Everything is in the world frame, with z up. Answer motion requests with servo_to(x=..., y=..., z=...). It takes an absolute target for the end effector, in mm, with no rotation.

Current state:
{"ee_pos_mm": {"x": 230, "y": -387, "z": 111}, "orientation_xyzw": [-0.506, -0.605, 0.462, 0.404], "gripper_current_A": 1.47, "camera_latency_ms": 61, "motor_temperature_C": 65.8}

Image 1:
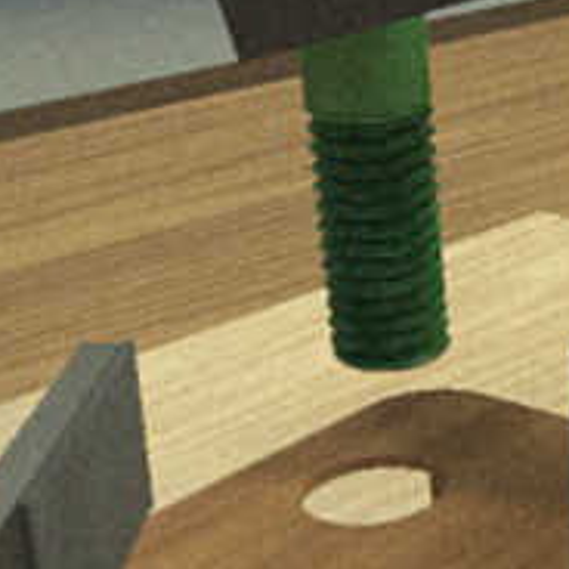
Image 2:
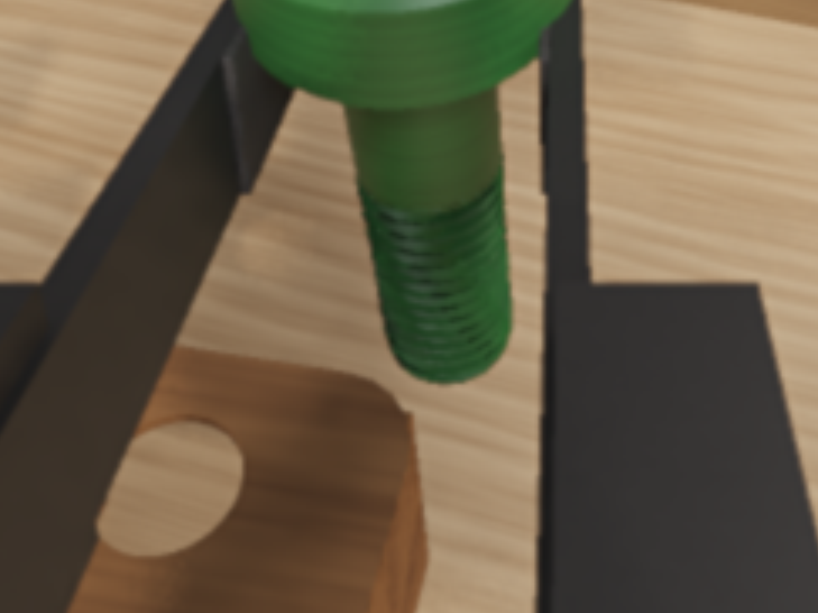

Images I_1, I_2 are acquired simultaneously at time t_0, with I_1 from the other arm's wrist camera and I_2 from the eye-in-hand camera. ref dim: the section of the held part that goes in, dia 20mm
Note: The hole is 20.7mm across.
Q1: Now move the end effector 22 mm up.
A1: servo_to(x=230, y=-387, z=133)
